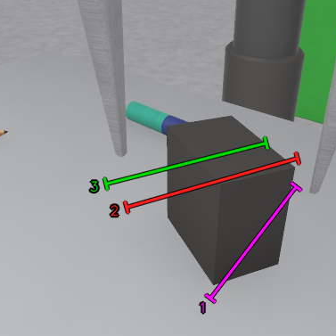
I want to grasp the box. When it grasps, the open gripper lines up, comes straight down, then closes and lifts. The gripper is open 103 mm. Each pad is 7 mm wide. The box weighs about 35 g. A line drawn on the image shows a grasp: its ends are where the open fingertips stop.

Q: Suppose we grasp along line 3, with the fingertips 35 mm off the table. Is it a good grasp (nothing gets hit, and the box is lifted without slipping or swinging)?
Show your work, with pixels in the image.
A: Open fingertips: (106, 183) and (266, 143)
Way in: clear.
The fingers overlap it by 25 mm from their tips.
Width at the pads: 37 mm
Once gripped, the pads press on it head-on.
Weight: about 35 g
Center of mass: (222, 195), 30 mm horizontally from the middle of where it's gripped
The pads can hold that.
Answer: Yes.
